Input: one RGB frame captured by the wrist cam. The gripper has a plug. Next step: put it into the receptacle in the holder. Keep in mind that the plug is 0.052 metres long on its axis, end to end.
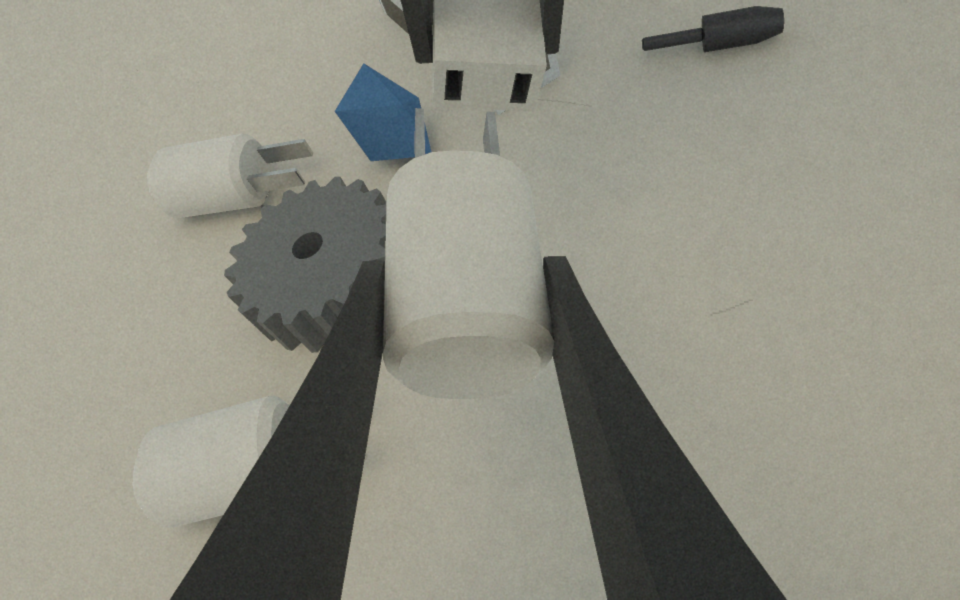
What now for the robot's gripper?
Tilt the plug's back end 11° further from the camera, pivoting on its tip. Move the plug 6 mm to the right. Then guide it straight in.

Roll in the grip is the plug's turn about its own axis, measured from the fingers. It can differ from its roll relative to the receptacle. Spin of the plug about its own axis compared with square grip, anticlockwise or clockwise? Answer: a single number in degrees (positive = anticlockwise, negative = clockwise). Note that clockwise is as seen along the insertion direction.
-6
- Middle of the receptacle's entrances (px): (487, 87)
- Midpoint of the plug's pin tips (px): (454, 122)
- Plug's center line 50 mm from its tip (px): (469, 359)
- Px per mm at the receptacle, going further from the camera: 3.8
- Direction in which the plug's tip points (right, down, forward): [-0.07, -0.81, 0.58]
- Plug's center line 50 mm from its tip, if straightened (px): (459, 387)
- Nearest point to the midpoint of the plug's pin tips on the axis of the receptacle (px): (489, 122)
